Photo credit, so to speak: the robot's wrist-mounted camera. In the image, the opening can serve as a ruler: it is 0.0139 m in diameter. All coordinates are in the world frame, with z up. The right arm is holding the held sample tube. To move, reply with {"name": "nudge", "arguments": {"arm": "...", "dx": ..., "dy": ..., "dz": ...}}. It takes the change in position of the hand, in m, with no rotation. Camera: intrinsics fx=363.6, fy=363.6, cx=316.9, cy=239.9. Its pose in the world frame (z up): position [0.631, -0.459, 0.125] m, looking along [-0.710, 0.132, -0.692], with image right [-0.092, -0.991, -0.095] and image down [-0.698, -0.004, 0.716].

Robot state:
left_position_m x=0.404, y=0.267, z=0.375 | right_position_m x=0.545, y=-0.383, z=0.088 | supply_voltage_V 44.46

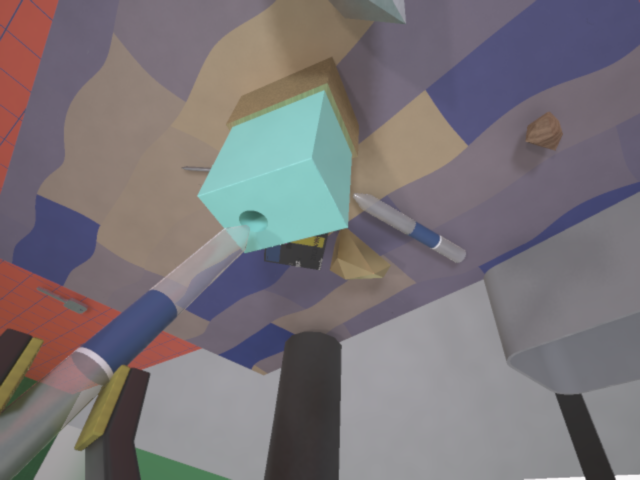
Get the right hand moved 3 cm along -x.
{"name": "nudge", "arguments": {"arm": "right", "dx": -0.030, "dy": 0.000, "dz": 0.000}}
